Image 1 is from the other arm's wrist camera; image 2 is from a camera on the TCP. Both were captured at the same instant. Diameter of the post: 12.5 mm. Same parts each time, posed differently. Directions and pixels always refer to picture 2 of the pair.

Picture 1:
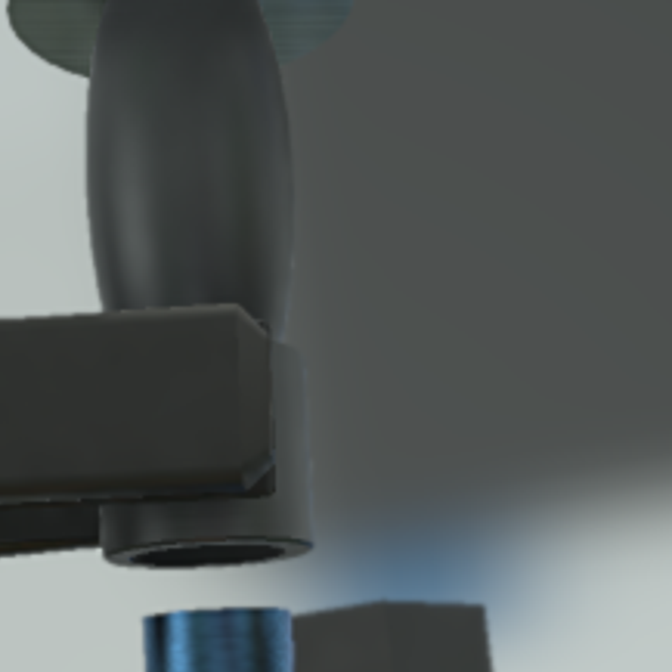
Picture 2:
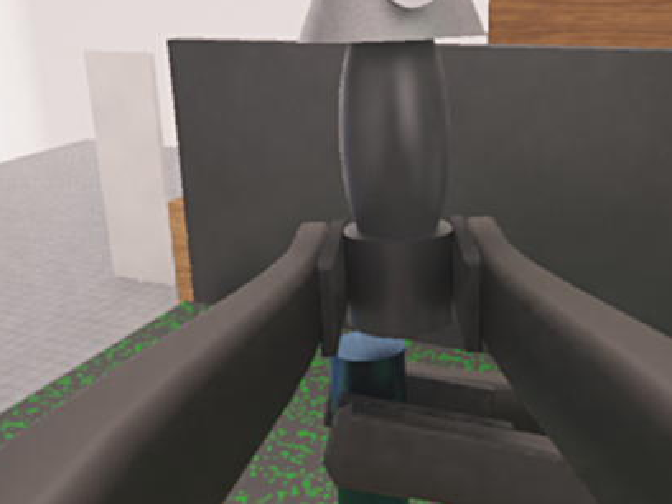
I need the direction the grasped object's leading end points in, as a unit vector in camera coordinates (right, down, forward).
[0.04, 0.96, 0.26]

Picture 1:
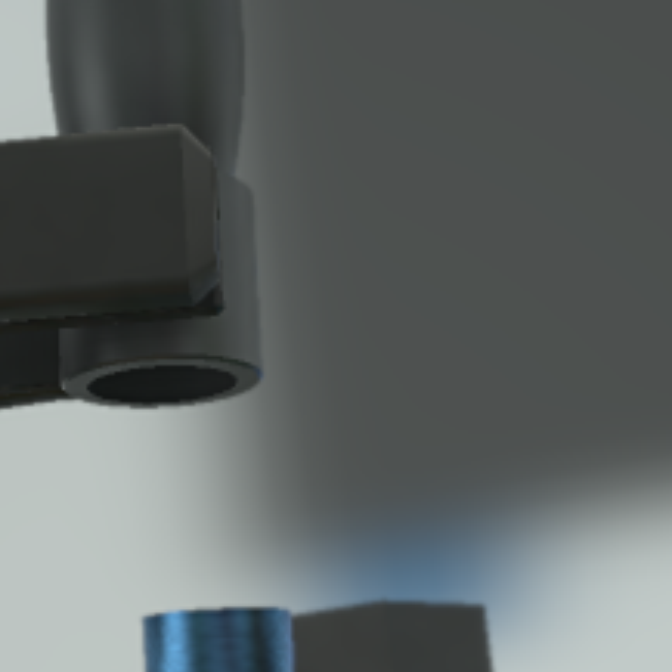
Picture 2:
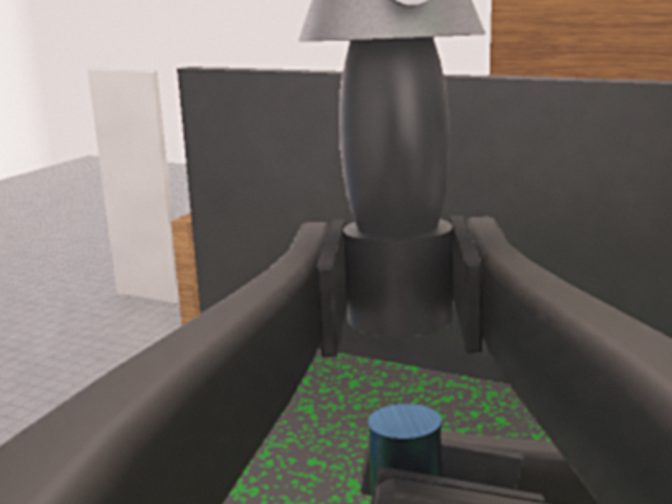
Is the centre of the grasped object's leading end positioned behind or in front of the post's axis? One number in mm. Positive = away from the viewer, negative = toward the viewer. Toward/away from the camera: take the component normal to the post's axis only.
-3.5
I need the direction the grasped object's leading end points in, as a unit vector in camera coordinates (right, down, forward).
[0.04, 0.97, 0.24]

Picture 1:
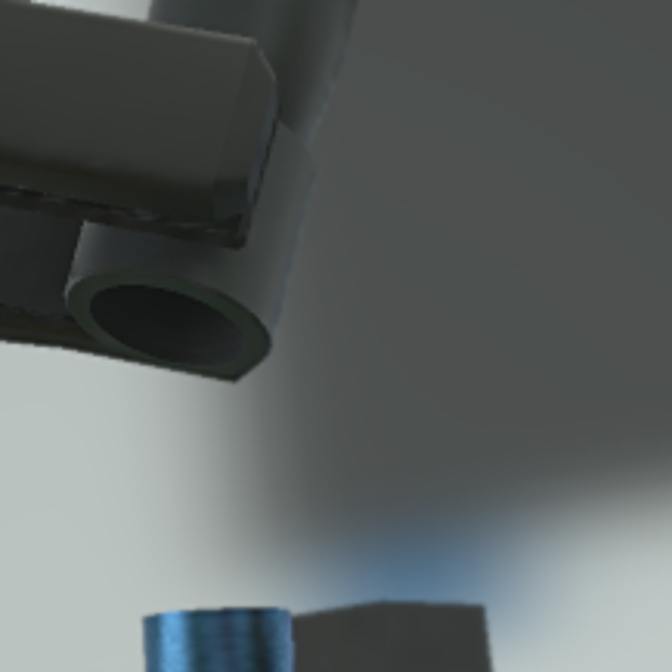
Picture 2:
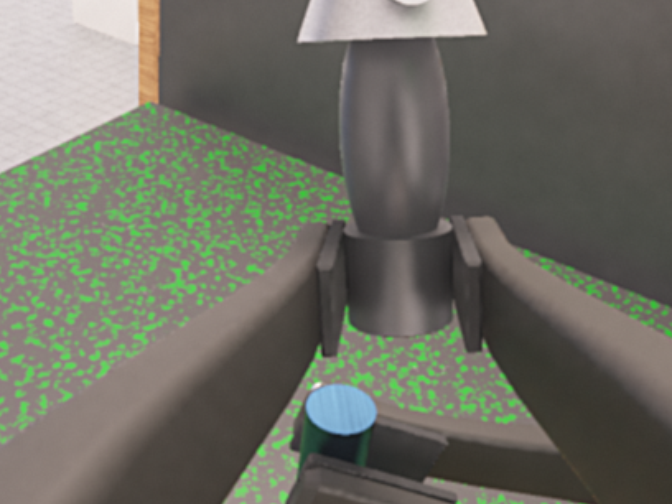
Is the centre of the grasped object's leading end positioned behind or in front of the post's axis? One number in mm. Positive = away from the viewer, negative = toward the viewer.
-1.6
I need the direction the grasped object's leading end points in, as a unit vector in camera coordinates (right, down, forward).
[0.04, 0.97, 0.24]

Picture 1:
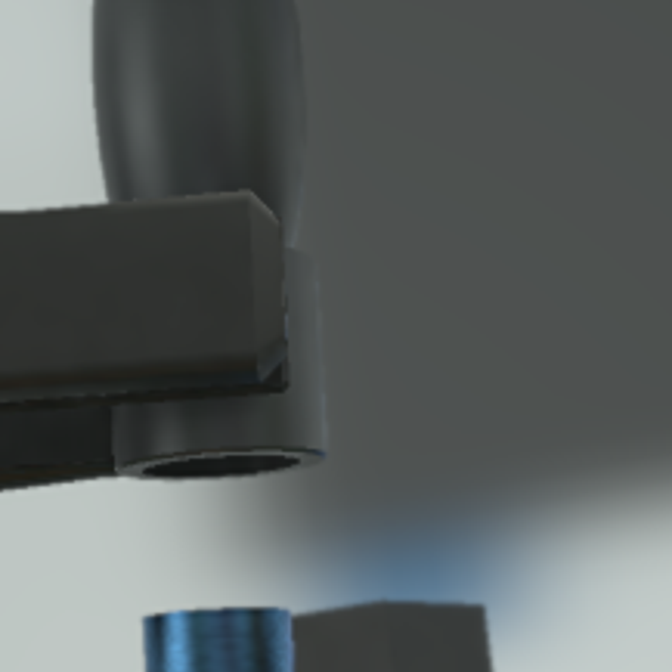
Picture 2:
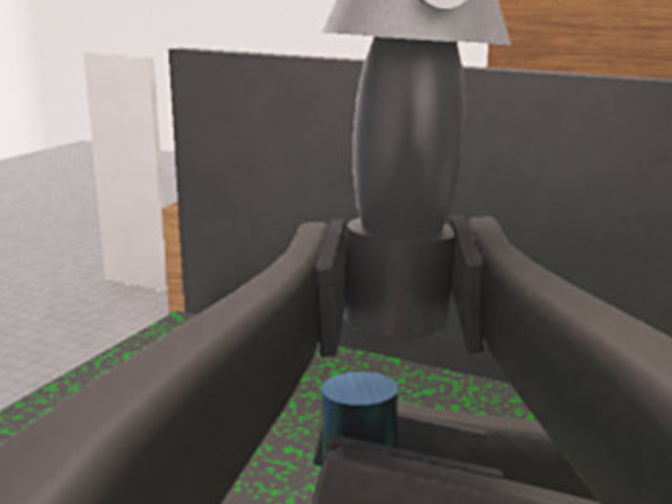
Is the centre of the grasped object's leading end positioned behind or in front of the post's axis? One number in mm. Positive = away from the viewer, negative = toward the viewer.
1.4
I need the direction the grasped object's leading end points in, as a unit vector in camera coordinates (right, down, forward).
[-0.06, 0.97, 0.25]
